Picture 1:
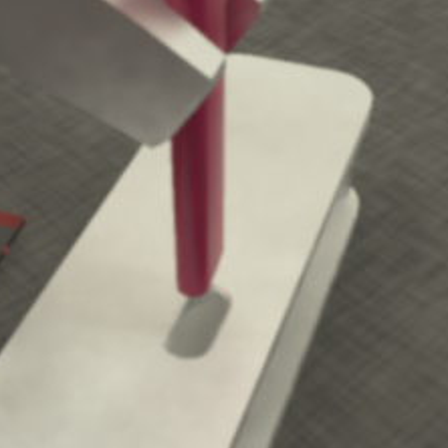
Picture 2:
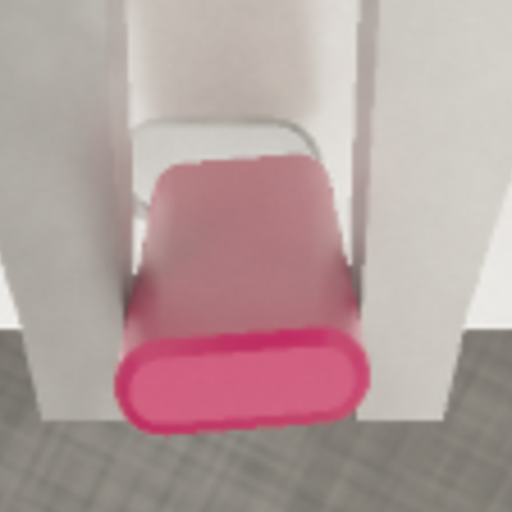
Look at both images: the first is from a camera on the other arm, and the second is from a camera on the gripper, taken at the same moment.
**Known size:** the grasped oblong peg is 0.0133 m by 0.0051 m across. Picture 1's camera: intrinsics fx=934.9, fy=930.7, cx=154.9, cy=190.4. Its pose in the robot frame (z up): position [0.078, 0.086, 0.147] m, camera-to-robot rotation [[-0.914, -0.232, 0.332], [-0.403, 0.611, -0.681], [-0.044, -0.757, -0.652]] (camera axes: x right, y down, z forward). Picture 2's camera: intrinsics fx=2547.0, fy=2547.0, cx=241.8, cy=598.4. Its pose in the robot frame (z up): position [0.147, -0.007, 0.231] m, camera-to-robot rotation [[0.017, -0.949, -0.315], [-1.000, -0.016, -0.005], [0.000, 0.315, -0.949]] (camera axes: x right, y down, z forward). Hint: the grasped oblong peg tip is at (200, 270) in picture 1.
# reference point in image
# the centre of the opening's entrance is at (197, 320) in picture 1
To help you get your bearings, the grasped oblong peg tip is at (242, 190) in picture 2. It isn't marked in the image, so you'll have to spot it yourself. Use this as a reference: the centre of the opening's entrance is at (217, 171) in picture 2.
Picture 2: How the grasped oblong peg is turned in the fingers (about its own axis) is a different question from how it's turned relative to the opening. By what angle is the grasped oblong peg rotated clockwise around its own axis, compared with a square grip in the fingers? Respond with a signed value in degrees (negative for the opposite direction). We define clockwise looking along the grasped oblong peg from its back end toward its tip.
-5
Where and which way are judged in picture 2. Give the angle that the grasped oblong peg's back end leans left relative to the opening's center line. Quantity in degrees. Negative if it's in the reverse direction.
0
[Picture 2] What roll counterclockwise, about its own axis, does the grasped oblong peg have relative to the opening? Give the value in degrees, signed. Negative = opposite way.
5
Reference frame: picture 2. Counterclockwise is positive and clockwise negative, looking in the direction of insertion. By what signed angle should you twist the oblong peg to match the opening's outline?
-5°
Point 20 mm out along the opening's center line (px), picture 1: (195, 229)
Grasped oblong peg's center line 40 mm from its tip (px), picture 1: (196, 50)
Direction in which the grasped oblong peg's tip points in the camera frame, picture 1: [0.04, 0.76, 0.65]
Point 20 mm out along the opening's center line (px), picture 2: (214, 216)
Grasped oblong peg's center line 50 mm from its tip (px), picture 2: (242, 337)
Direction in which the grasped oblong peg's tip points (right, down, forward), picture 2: [0.00, -0.32, 0.95]
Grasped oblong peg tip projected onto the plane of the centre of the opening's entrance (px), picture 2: (242, 171)
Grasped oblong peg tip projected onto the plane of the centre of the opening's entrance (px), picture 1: (201, 311)
